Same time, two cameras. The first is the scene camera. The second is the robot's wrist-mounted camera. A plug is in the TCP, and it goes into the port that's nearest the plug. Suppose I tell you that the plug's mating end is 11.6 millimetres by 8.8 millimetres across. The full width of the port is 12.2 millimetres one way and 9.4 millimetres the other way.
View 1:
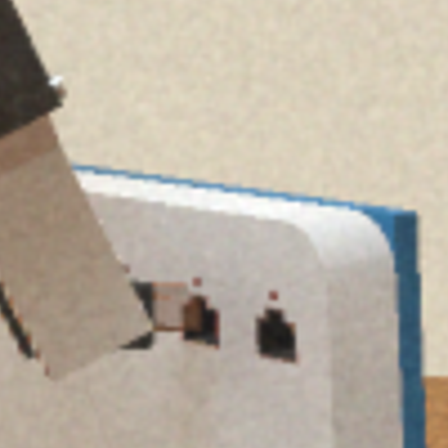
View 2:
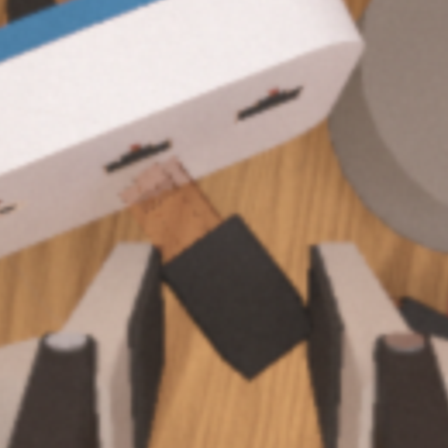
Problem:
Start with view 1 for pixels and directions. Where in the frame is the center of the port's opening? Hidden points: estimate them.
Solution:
[200, 325]

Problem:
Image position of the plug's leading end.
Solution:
[177, 310]

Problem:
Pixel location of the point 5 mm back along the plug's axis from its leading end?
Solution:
[160, 311]

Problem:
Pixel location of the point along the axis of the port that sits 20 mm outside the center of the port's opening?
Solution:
[115, 339]

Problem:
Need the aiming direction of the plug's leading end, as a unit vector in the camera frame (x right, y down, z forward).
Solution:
[0.61, -0.06, 0.79]

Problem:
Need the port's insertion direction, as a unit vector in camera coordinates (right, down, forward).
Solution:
[0.78, -0.16, 0.61]

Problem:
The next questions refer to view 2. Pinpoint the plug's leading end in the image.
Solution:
[148, 179]

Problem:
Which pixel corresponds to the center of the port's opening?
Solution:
[138, 156]

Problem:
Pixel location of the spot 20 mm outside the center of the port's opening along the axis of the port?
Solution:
[180, 260]

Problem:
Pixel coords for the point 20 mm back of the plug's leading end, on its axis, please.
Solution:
[217, 271]

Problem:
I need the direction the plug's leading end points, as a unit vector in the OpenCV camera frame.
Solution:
[-0.59, -0.74, 0.30]

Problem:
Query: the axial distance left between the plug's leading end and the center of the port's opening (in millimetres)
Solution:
5 mm

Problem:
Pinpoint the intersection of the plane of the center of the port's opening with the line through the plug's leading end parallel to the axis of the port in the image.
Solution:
[137, 151]

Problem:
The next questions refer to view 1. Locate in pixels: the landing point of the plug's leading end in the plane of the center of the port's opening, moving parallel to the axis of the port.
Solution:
[199, 306]

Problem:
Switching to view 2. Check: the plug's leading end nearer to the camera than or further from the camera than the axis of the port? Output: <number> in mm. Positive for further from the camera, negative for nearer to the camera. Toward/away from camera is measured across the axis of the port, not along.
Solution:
-4

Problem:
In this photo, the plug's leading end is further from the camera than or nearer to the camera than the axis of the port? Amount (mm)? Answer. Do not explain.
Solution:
nearer, 4 mm

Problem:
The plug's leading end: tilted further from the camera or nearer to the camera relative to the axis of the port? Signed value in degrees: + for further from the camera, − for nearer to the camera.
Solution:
7.2

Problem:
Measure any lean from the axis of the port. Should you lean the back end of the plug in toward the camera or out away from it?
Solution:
away

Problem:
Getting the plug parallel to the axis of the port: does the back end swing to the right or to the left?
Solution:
left

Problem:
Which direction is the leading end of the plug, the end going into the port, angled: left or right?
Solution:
left

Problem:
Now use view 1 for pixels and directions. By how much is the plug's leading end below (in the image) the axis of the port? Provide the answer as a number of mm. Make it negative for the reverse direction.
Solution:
-4

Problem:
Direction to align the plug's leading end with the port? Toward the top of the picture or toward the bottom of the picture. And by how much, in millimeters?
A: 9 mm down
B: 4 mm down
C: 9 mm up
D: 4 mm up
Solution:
B
